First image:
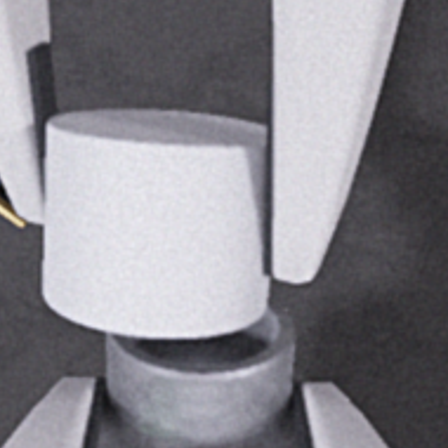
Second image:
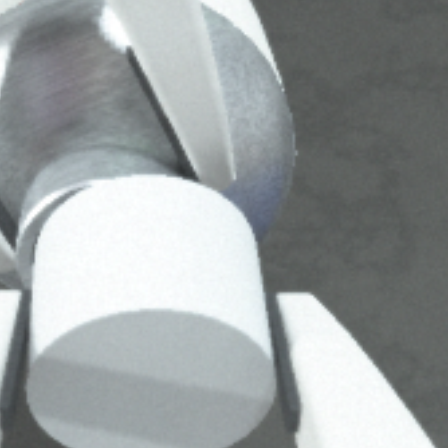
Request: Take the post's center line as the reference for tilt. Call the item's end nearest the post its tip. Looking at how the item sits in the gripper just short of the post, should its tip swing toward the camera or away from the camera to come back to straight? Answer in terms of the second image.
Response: Its tip should swing 11° away from the camera.
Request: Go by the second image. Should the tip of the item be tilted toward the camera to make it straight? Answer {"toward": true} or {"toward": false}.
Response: {"toward": false}
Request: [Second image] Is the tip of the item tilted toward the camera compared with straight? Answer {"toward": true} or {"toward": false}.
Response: {"toward": true}
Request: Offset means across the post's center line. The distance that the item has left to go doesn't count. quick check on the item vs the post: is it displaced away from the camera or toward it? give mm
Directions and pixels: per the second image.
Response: toward the camera, 4 mm
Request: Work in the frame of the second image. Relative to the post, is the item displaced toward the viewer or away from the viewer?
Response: Toward the viewer
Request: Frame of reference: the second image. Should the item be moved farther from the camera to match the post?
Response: Yes
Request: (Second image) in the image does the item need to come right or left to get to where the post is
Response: left
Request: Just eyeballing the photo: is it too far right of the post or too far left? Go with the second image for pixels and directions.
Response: It's too far right.
